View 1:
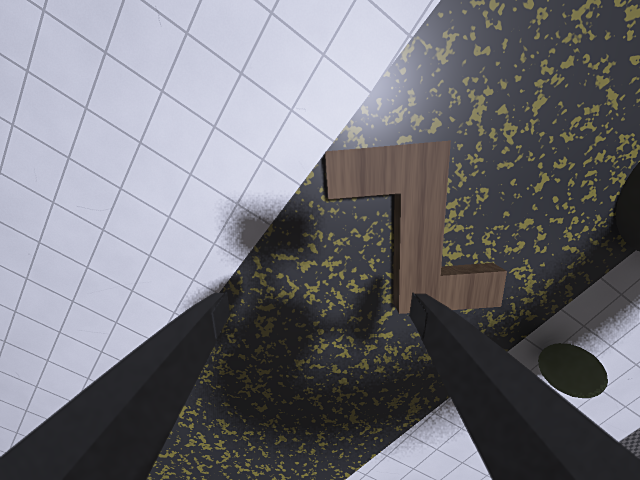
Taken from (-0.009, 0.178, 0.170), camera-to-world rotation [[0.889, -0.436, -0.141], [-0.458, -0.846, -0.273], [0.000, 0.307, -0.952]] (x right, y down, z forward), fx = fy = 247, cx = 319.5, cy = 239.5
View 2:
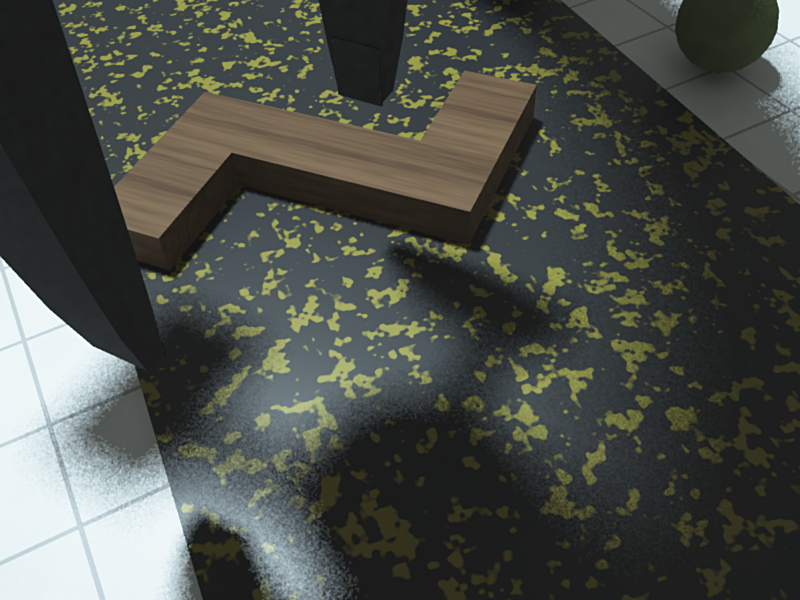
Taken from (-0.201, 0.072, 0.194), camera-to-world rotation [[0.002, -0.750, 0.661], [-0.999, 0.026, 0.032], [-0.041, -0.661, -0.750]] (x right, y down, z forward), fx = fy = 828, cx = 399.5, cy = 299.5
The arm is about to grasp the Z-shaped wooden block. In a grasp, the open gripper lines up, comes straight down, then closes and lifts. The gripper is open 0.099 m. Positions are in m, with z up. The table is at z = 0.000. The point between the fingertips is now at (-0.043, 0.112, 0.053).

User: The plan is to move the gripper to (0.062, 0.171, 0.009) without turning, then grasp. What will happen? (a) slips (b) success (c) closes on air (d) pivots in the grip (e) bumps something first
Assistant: c

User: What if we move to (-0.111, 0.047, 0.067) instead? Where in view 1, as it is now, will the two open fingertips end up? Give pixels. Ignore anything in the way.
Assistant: (184, 447) and (350, 447)

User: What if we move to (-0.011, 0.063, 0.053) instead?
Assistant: (322, 347) and (492, 347)
